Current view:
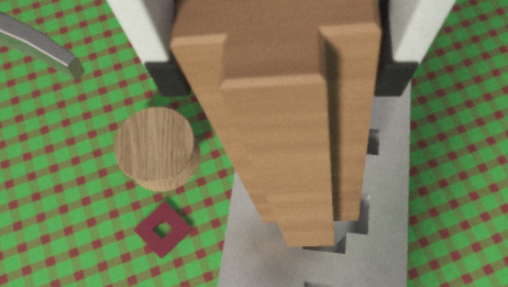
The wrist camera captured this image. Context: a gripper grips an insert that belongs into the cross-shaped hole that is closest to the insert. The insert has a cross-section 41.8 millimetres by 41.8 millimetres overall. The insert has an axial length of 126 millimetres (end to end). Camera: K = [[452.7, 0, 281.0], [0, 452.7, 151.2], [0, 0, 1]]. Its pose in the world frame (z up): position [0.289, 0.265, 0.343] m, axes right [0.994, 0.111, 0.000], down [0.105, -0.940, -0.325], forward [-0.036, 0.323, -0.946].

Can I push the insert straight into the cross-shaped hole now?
Not yet. Swing the insert's rear end 7° right and 7° down in the image, pivoting on its tip. Turn it 6° clockwise, as seen from its rear end. Shift the insert 10.9 mm right and 2.8 mm up in the image. Then push it straight in.
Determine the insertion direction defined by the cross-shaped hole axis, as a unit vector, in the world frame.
[0.00, 0.00, -1.00]
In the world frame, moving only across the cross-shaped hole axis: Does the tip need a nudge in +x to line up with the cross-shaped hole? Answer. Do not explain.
Yes
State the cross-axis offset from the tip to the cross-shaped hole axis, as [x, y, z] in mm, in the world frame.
[10.5, 3.9, 0.0]
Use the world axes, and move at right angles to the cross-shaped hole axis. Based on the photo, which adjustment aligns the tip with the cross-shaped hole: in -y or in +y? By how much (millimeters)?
+y, 3.9 mm
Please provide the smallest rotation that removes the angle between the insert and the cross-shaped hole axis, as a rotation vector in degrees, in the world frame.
[6, 7, 0]
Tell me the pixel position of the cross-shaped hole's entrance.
[327, 209]
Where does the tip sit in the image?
[310, 201]
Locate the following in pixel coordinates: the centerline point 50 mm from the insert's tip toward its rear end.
[301, 154]
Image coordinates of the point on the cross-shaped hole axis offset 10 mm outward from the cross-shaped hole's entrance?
[329, 205]
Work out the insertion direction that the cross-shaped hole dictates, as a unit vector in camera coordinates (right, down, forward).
[0.00, 0.33, 0.95]
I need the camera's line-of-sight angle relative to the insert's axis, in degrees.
19°
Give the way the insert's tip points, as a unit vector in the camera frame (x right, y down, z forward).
[0.12, 0.43, 0.90]
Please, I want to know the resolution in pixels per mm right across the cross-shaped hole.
1.9
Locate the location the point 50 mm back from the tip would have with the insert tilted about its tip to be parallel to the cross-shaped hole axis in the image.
[318, 169]
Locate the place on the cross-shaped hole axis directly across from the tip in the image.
[333, 195]
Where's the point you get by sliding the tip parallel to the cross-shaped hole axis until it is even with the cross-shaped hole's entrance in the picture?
[306, 214]
